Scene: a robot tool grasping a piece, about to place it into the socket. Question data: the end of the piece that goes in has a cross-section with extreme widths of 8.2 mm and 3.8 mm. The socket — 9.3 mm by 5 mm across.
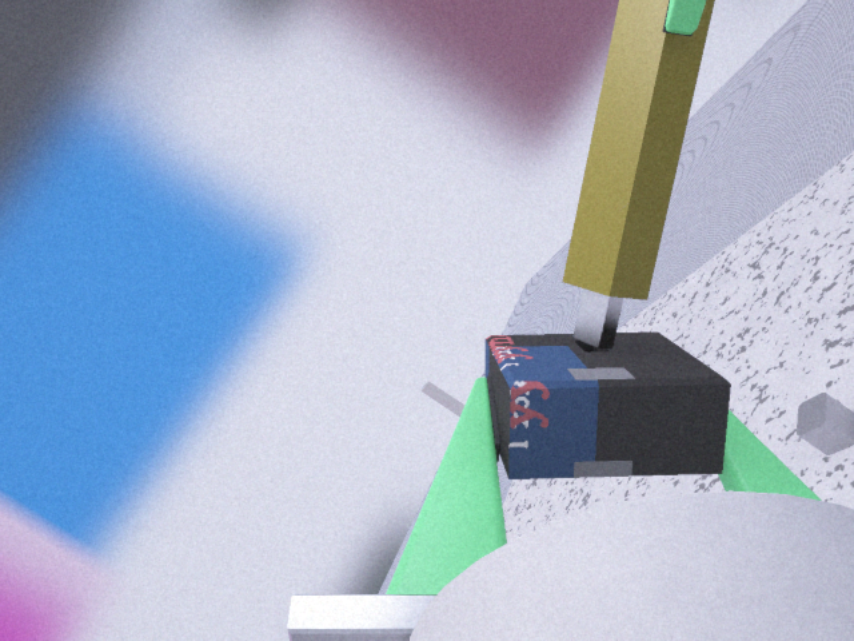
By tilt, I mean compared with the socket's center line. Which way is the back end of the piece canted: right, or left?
It's canted right.

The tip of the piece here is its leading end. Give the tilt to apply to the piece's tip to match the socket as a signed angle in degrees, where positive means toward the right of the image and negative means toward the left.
+9°

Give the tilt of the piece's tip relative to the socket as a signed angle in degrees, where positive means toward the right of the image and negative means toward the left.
-9°

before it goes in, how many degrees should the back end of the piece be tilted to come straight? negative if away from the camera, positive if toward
+5°

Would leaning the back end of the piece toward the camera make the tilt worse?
No
